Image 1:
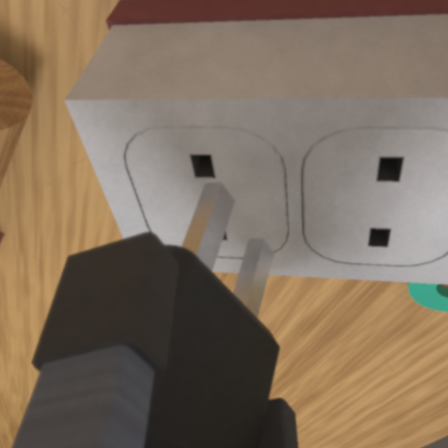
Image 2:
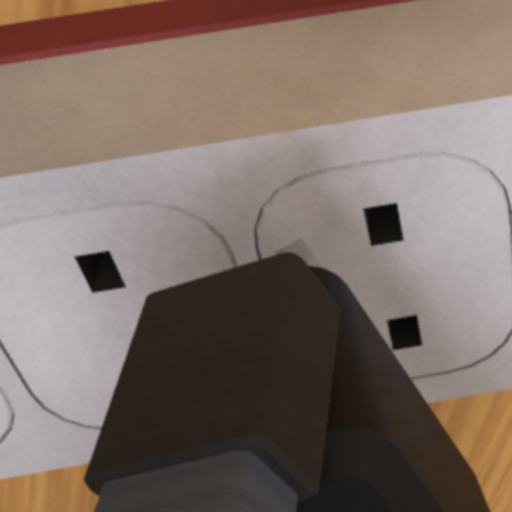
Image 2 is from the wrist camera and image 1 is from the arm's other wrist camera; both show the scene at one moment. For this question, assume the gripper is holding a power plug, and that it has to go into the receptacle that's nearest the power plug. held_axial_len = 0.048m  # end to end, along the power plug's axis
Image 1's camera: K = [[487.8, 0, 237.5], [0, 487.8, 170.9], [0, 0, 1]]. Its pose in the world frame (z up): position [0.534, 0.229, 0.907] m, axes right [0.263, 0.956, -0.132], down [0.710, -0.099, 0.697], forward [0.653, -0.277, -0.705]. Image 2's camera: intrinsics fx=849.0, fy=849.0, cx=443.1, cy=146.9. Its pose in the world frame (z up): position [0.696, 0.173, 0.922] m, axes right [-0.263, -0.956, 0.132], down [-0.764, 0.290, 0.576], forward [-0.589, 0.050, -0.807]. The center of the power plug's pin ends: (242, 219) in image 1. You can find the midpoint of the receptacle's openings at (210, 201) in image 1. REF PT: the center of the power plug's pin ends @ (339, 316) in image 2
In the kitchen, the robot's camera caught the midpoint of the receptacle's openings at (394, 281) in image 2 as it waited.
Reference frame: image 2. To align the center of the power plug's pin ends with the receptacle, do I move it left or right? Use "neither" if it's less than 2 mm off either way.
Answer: right
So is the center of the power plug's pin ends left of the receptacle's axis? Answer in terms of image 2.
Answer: yes
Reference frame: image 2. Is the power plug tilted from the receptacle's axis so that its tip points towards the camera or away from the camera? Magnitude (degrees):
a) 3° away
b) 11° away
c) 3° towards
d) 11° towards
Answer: b
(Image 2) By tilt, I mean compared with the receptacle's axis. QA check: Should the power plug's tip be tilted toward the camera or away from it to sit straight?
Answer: The tip should be tilted 11° toward the camera.
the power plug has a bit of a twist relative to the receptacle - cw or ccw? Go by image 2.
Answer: ccw
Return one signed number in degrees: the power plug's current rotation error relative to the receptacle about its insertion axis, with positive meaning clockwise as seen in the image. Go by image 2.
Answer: -17
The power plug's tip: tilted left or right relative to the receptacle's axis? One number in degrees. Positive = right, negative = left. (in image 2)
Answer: -8
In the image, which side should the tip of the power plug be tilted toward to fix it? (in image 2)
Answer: Right
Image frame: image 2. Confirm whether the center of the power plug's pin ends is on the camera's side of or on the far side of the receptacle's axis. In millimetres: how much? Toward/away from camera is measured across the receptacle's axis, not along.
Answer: far side, 0.7 mm
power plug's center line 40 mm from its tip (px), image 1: (183, 413)
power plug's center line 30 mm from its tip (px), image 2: (383, 474)
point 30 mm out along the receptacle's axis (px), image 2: (417, 463)
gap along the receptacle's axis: 5.0 mm
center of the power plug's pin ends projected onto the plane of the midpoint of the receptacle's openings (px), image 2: (338, 290)
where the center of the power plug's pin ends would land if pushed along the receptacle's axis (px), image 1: (245, 202)
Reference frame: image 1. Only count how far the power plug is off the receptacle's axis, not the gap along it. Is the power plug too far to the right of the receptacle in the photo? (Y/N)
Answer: Y
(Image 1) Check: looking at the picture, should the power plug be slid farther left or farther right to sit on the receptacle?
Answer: Farther left
